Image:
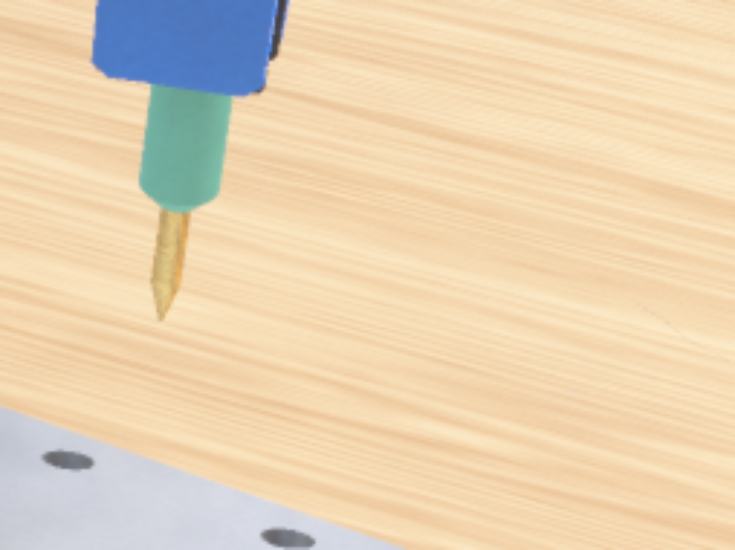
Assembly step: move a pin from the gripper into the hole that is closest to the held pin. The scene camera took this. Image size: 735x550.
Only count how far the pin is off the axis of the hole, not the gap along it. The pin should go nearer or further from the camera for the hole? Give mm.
Further, 2 mm.

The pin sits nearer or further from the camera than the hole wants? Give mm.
Nearer, 2 mm.

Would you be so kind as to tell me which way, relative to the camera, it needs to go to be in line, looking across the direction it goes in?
Away from the camera

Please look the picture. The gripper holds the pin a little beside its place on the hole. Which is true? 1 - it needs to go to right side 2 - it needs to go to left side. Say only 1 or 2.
2

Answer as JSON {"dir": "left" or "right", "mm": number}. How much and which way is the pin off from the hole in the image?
{"dir": "right", "mm": 8}

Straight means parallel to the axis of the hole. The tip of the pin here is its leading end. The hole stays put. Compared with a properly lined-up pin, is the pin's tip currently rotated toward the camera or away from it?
The tip is rotated 14° away from the camera.

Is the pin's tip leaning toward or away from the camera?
It's leaning away from the camera.

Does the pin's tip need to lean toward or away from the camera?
It needs to lean toward the camera.
